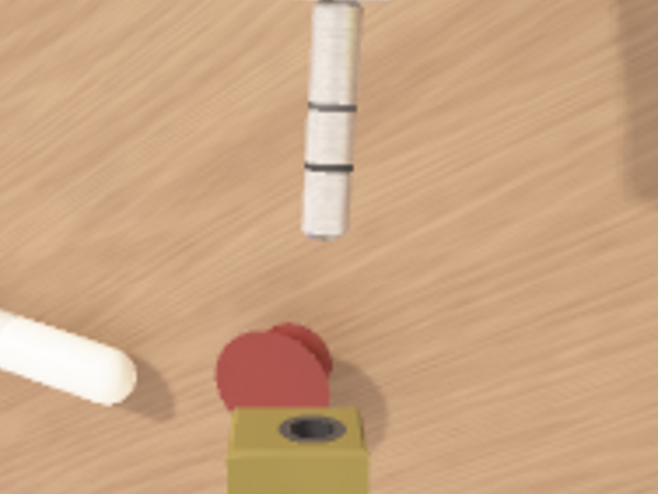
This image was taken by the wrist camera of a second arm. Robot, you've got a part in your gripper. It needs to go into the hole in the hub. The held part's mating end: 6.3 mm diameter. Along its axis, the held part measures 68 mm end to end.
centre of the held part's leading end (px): x=324, y=237
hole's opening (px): x=312, y=429
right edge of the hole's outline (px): x=335, y=429
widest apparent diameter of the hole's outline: 46 px
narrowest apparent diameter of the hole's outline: 19 px
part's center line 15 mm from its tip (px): x=331, y=122
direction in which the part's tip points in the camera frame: [-0.05, 0.95, 0.30]
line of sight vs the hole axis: 66 degrees
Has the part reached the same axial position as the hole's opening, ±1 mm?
no
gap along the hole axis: 28.4 mm
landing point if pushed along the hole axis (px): x=322, y=431
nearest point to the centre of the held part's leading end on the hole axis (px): x=313, y=236
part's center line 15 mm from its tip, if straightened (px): x=326, y=122
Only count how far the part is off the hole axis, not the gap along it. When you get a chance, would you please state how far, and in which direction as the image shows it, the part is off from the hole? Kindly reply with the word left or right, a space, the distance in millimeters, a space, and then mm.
right 1.6 mm
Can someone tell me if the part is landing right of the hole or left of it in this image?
It's landing right of it.
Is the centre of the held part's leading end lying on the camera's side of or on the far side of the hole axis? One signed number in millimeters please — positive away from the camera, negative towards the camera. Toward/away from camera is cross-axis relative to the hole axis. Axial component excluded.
-0.9
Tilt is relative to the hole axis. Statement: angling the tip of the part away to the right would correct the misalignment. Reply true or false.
true
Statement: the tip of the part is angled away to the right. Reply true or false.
false
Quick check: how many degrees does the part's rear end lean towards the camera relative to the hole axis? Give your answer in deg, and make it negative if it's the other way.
-2
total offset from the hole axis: 1.8 mm
